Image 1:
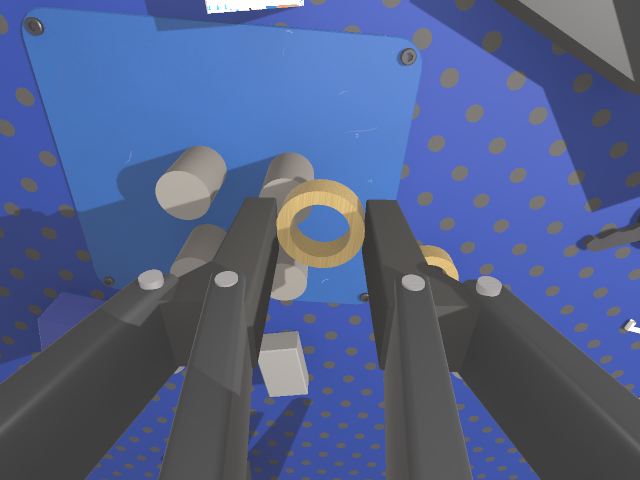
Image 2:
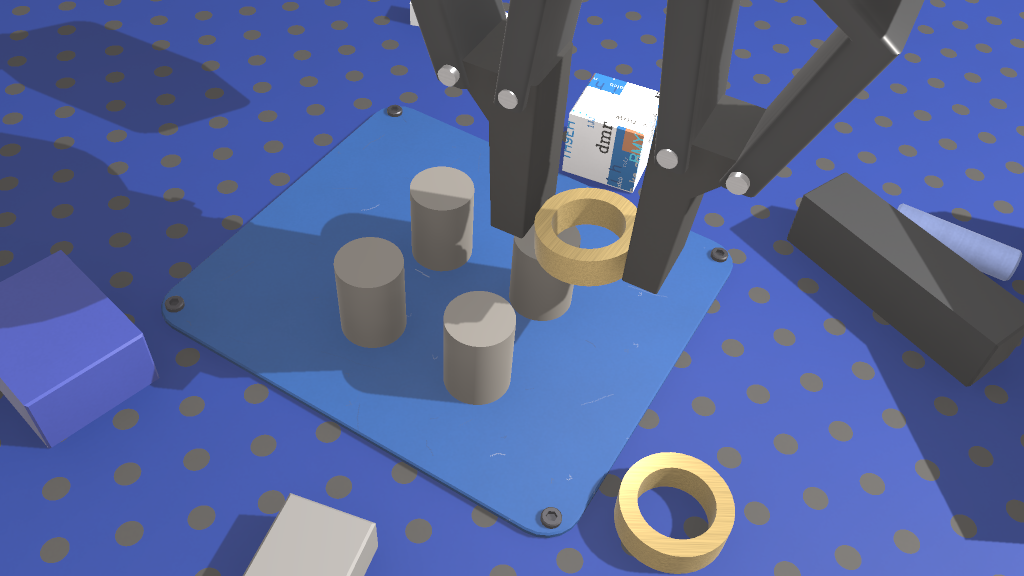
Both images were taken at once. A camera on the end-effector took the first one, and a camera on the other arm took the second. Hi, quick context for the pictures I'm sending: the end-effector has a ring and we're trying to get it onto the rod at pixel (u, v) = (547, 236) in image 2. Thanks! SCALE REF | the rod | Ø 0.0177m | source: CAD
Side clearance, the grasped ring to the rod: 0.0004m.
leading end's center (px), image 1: (322, 217)
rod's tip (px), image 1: (285, 203)
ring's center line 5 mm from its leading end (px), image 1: (321, 225)
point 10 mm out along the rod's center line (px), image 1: (282, 218)
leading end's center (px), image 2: (587, 248)
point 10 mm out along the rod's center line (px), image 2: (550, 209)
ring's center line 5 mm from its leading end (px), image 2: (588, 234)
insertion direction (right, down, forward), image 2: [-0.06, 0.66, 0.75]
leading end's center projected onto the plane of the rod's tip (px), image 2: (585, 260)
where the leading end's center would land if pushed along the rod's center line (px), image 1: (322, 211)

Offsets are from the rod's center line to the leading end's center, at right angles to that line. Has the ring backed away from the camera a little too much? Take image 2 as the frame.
No

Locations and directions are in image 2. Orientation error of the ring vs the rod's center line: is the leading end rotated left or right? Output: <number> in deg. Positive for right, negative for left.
5.0

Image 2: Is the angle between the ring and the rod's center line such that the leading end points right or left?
right

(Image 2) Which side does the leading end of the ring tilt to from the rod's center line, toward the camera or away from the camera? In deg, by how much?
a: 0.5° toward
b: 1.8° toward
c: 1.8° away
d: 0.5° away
b

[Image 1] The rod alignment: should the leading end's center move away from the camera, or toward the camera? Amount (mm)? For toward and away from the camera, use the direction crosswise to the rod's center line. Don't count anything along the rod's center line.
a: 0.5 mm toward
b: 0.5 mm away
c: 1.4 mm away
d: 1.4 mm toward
d

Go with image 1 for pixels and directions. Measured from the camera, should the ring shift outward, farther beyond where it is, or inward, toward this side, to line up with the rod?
Inward
